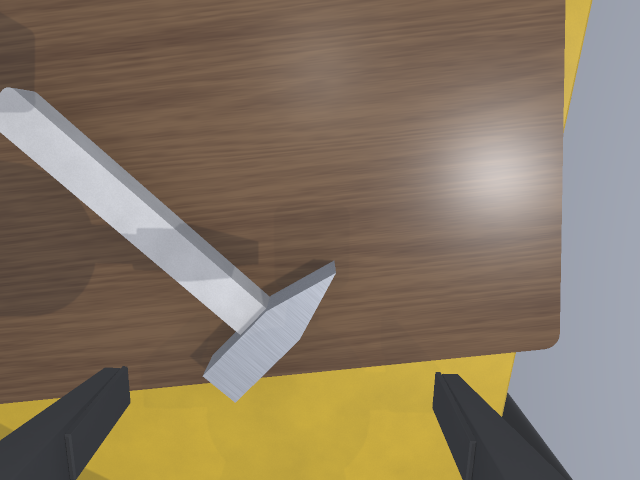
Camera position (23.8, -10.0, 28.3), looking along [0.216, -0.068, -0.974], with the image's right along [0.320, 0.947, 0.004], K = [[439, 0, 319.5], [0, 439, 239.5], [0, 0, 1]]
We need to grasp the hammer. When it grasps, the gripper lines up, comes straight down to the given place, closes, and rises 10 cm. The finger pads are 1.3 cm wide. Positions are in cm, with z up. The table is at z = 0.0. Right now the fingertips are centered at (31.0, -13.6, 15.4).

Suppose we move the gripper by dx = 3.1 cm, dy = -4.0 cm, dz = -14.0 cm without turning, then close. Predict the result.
It's held firmly, and lifts cleanly.

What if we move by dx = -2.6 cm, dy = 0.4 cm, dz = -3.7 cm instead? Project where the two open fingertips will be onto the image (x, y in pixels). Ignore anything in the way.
(150, 274) and (401, 279)

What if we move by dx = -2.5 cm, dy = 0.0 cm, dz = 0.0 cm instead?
(96, 317) and (412, 323)

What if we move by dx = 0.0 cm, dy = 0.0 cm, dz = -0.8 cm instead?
(139, 370) and (427, 376)

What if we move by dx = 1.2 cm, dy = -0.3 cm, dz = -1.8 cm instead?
(156, 389) and (422, 393)
